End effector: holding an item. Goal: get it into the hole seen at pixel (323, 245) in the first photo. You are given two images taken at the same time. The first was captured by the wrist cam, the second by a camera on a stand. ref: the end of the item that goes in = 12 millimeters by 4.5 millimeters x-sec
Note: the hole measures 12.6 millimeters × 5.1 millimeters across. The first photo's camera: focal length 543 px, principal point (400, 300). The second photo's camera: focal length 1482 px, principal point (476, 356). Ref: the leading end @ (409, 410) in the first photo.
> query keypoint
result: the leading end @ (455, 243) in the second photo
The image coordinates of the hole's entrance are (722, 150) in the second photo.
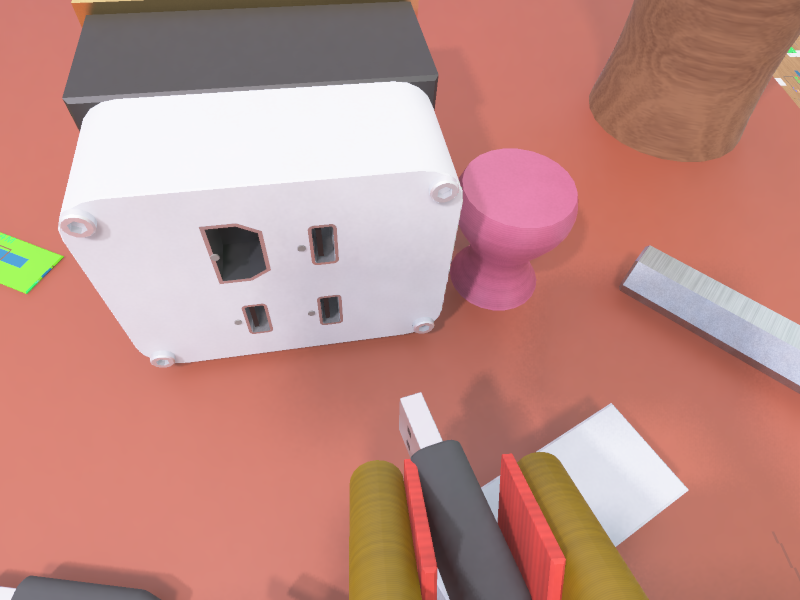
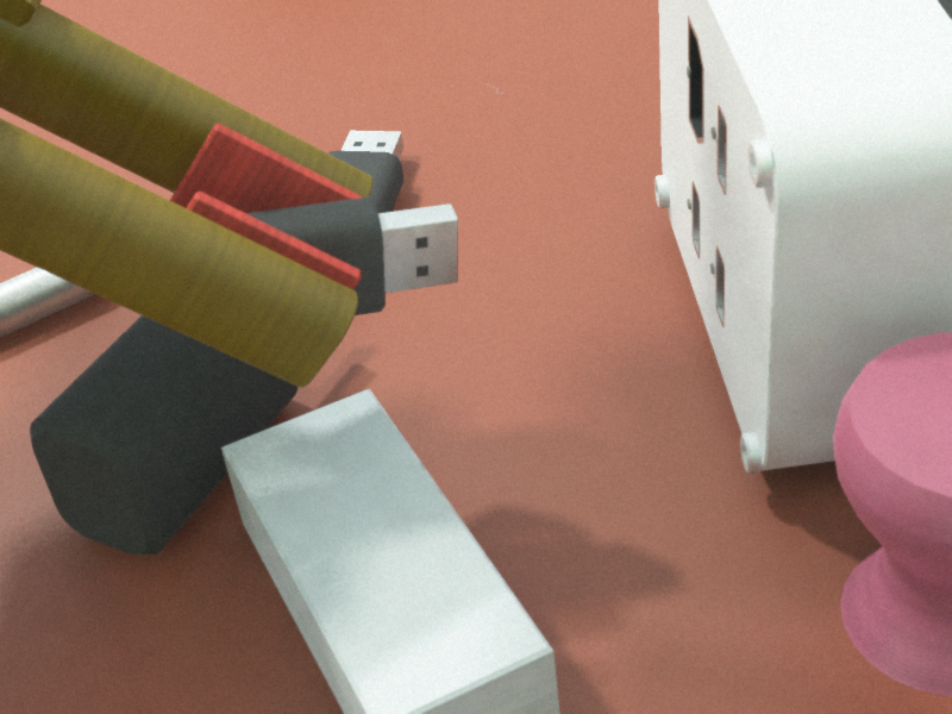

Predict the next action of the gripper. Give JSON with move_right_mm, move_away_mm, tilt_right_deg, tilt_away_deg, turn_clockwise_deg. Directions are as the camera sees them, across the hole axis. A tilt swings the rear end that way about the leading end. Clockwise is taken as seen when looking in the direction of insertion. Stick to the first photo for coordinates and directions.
{"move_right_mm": -12.3, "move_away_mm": -3.1, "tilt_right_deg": -10, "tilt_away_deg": 5, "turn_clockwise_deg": 0}

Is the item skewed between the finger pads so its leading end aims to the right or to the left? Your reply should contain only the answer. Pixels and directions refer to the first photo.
Left
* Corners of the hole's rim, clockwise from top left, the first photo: (311, 228), (333, 226), (335, 260), (315, 263)
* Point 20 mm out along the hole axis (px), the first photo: (333, 313)
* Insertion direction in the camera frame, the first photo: [-0.18, -0.81, 0.56]
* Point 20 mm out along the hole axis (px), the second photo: (597, 167)
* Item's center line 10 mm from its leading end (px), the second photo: (391, 252)
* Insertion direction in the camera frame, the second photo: [0.99, -0.13, 0.01]
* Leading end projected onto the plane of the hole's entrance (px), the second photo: (739, 205)
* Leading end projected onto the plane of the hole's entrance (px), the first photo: (375, 245)

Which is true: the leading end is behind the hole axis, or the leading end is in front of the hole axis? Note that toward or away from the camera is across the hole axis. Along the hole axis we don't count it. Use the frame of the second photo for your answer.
In front

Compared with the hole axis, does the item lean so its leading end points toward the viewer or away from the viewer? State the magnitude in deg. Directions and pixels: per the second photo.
11° away
